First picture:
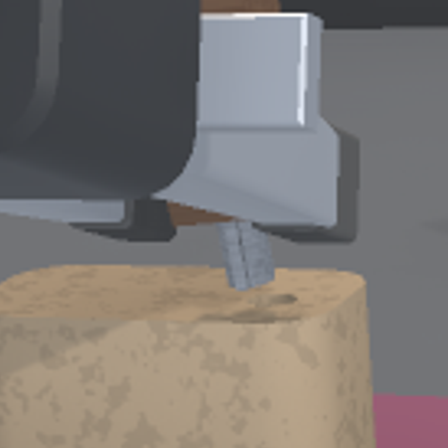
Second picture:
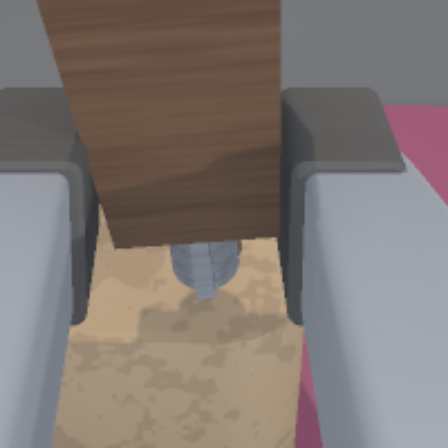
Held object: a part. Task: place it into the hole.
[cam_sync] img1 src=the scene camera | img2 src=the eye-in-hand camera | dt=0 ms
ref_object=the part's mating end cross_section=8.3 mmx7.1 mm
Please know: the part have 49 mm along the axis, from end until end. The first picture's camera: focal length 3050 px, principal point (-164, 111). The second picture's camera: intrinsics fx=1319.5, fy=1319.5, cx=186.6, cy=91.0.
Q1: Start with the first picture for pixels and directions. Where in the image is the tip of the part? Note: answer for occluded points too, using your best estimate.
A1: (252, 281)

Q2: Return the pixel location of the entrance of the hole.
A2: (272, 299)

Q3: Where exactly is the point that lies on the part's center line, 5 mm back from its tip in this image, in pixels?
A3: (245, 249)

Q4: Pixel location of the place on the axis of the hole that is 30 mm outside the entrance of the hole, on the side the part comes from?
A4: (259, 104)

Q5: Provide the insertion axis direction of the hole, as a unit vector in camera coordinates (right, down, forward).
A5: [0.09, 0.98, 0.17]

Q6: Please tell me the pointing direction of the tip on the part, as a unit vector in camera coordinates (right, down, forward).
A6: [0.21, 0.96, 0.18]

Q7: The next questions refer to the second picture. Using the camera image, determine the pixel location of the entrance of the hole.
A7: (208, 245)

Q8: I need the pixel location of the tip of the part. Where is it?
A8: (206, 265)

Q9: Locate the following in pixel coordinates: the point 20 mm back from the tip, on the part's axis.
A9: (187, 133)

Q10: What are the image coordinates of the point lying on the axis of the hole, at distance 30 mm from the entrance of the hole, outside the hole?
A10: (211, 31)

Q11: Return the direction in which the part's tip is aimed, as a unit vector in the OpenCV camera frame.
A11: [0.10, 0.72, 0.68]

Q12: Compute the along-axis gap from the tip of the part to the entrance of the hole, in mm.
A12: 5

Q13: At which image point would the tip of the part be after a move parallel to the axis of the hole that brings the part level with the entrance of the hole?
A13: (205, 294)

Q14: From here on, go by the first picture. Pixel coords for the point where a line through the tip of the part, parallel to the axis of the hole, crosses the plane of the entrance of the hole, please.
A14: (254, 311)

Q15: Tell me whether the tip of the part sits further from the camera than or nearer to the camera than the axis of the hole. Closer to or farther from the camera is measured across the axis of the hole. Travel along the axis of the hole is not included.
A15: nearer

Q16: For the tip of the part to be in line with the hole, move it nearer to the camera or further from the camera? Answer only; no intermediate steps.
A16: further

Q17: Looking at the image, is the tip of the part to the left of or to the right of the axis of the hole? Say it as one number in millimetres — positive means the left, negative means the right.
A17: 3

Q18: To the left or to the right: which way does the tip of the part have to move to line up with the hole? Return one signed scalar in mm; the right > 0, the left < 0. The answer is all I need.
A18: 3

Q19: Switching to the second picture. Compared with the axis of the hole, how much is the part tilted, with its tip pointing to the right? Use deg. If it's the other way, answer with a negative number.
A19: 5.7

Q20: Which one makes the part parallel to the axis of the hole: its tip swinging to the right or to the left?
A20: left
